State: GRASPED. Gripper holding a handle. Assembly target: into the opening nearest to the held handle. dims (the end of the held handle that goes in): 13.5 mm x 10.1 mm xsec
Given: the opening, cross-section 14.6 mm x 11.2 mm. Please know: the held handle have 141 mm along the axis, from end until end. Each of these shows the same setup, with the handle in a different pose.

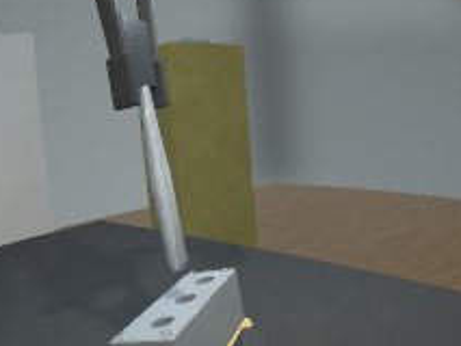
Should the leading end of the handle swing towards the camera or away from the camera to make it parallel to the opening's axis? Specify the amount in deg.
0°

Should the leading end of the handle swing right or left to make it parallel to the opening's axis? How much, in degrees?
0°
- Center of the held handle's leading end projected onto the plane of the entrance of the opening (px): x=185, y=298

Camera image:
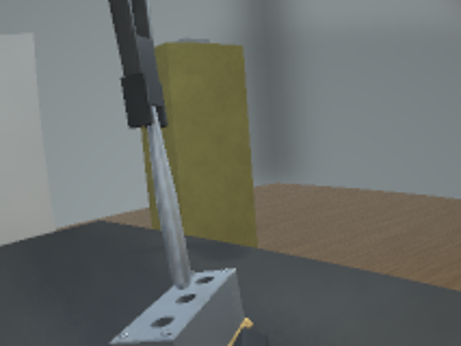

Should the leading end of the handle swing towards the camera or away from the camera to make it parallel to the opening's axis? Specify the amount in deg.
0°

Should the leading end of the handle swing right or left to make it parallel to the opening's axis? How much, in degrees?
0°
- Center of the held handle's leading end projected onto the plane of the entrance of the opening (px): x=186, y=298

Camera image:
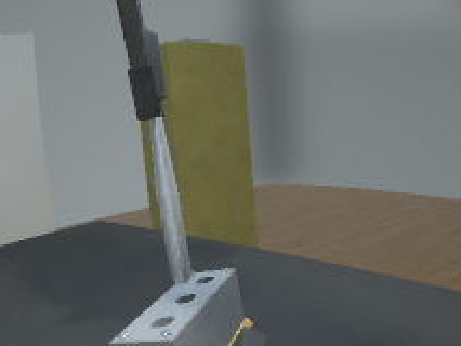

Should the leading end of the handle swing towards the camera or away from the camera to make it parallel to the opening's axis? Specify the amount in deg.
Away, 3°

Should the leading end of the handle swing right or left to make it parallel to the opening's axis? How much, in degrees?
Right, 2°
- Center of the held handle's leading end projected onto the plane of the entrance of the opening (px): x=187, y=301

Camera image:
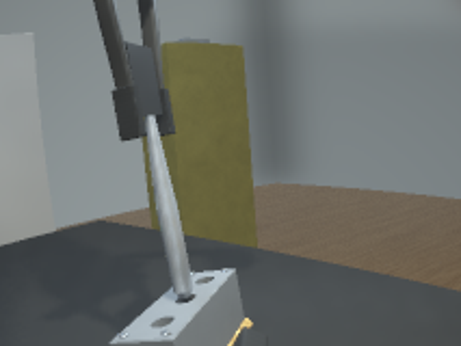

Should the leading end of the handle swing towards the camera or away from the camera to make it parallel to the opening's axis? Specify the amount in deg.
0°

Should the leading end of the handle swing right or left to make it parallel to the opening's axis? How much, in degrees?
0°
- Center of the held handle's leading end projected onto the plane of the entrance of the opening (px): x=185, y=298

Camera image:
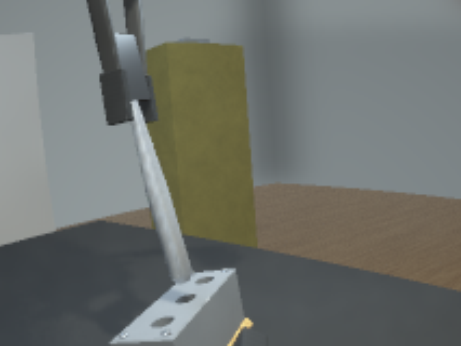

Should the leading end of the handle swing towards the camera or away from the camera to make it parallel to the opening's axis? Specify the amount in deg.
Away, 2°

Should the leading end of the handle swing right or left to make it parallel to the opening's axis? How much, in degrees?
Left, 5°
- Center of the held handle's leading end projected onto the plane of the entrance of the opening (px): x=188, y=301

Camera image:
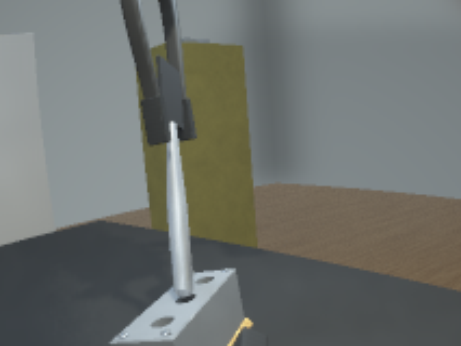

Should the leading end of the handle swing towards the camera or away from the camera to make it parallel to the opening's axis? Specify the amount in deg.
Away, 16°

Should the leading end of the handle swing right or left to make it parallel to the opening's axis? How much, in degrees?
Right, 7°
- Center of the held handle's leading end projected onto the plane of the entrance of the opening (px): x=185, y=299
